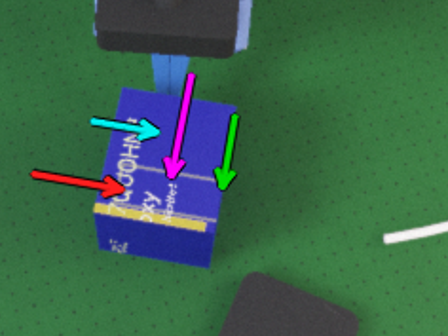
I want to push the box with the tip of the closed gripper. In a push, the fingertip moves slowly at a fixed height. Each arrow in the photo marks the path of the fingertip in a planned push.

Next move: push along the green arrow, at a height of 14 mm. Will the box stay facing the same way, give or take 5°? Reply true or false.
false

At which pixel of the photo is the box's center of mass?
[166, 179]

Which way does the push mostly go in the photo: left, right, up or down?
down

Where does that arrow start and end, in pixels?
From [235, 116] to [222, 186]
